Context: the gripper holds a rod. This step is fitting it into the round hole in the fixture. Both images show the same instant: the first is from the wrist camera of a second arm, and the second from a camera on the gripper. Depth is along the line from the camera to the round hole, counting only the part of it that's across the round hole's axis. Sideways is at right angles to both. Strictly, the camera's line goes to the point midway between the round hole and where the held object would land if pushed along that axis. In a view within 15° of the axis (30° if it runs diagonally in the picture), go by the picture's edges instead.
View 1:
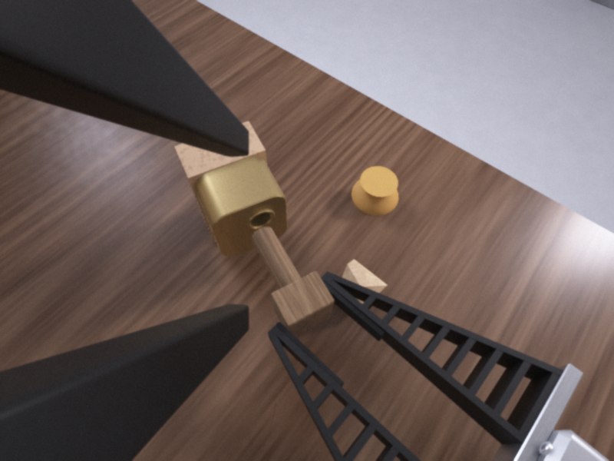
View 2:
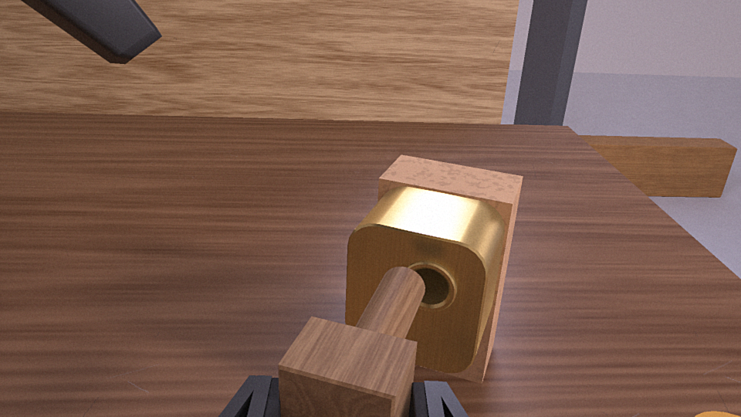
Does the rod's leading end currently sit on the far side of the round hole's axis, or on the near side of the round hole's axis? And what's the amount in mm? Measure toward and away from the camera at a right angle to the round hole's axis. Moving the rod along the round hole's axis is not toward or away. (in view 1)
Near side, 6.6 mm

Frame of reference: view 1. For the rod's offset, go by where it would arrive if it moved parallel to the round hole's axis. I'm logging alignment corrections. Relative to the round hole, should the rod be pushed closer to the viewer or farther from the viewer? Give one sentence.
It should be pushed farther from the viewer.

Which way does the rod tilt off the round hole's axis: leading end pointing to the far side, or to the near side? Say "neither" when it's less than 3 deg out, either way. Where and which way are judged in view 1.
neither

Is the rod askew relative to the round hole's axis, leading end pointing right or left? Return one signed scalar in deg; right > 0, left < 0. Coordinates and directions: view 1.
-3

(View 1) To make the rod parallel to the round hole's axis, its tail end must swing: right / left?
Left

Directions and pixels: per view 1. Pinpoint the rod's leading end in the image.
(261, 233)

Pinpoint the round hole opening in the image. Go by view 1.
(261, 220)

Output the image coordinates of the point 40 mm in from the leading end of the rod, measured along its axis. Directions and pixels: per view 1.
(302, 304)

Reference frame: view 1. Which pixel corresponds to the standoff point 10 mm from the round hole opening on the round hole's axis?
(269, 236)

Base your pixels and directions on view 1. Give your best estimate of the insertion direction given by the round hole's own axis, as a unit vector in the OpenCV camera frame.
[-0.45, -0.78, 0.43]

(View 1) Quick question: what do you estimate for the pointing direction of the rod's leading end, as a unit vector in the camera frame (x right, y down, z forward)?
[-0.49, -0.77, 0.42]

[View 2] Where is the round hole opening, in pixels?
(427, 288)

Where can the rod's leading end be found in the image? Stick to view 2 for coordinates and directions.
(404, 284)

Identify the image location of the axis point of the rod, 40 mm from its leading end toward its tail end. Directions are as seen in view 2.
(349, 395)

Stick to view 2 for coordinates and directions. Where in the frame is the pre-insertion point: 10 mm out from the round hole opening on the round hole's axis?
(416, 308)

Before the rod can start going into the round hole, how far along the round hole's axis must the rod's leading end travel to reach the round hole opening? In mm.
10.0 mm

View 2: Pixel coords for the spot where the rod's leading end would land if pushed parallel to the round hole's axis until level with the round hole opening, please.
(415, 265)

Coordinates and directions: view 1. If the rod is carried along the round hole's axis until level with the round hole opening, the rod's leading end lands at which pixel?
(253, 217)
